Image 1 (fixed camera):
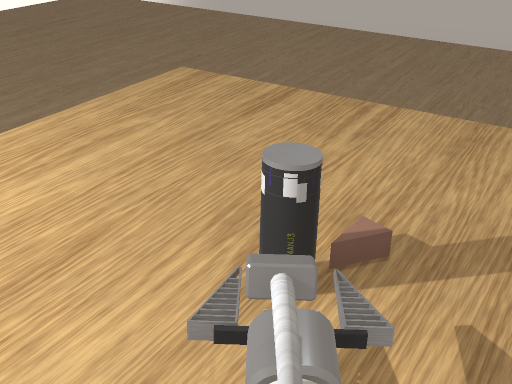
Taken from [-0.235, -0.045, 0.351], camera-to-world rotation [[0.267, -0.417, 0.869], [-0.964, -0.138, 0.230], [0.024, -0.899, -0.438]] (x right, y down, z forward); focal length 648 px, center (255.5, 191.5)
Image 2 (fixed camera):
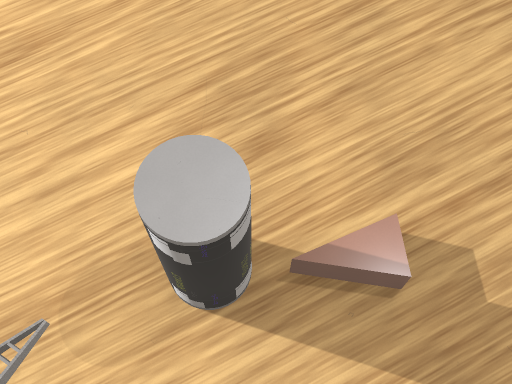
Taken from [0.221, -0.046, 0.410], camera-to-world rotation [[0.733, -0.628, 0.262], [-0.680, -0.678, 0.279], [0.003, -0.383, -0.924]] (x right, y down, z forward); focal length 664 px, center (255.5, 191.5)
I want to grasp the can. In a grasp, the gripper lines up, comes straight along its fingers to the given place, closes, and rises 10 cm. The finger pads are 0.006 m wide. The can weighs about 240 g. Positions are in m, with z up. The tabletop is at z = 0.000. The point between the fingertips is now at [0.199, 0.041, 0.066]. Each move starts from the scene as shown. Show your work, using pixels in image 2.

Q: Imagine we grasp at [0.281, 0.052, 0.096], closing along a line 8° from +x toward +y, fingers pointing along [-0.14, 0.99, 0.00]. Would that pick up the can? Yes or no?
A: Open fingertips: [159, 281] and [255, 172]
Their height above the table: 0.096 m
Way in: clear.
The fingers overlap it by 0.019 m from their tips.
Width at the pads: 0.050 m
Once gripped, the pads press on it about 20° from head-on.
Weight: about 240 g
Center of mass: [202, 234]
The pads can hold that.
Answer: Yes

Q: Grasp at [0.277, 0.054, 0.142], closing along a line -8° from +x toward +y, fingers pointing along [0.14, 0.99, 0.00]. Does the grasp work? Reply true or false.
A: Open fingertips: [117, 237] and [260, 148]
Their height above the table: 0.142 m
Way in: clear.
Between the pads: nothing. They close 0.005 m to the side of it.
Answer: false
